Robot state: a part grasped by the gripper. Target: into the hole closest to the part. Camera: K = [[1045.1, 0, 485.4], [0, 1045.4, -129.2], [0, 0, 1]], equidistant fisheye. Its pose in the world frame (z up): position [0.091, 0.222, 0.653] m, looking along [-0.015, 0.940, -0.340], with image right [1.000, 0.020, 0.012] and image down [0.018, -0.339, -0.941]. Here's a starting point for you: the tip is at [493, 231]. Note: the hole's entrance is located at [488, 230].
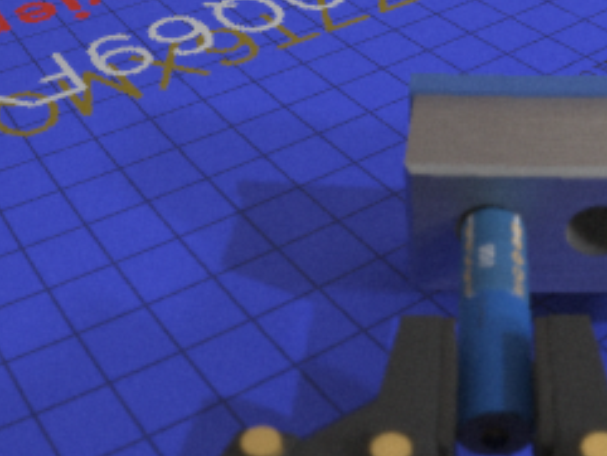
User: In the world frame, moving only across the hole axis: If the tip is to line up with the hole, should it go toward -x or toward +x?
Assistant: -x

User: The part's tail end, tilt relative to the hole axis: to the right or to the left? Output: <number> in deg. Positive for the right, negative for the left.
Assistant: 1

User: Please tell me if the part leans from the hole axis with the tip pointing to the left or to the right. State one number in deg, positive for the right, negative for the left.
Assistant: -1

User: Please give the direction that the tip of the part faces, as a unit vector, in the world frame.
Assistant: [-0.02, 1.00, -0.01]

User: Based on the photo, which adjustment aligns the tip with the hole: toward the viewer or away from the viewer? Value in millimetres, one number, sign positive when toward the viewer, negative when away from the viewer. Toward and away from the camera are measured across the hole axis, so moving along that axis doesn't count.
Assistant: 0.1

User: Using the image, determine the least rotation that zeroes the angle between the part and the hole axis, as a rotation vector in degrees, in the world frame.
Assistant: [1, 0, -1]

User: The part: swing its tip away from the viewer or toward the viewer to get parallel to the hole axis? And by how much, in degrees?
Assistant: 1° toward

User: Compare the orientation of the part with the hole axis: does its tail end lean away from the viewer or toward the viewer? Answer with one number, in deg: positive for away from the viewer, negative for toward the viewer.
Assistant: -1
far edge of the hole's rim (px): [488, 255]
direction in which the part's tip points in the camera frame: [0.00, -0.33, 0.94]
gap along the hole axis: 0.3 mm
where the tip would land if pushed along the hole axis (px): [493, 230]
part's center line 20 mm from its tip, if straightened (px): [491, 315]
